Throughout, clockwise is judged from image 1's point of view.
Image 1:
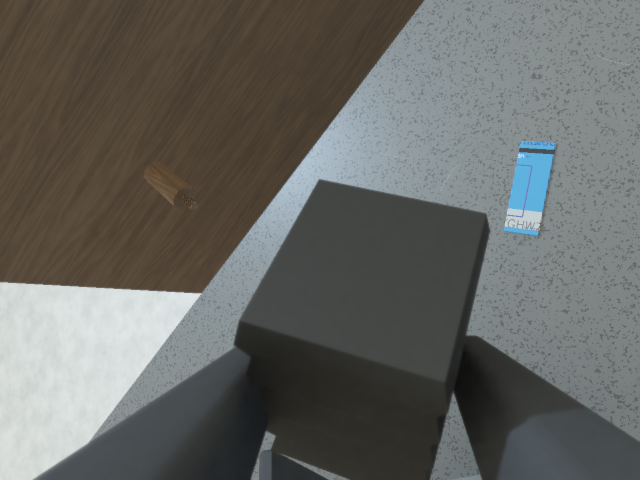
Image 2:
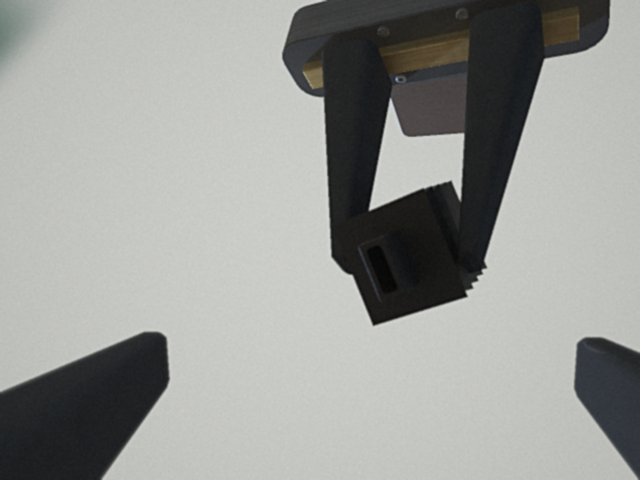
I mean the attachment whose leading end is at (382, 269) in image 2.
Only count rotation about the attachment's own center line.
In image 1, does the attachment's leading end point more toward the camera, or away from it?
Away
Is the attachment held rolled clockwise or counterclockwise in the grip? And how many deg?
18 degrees clockwise
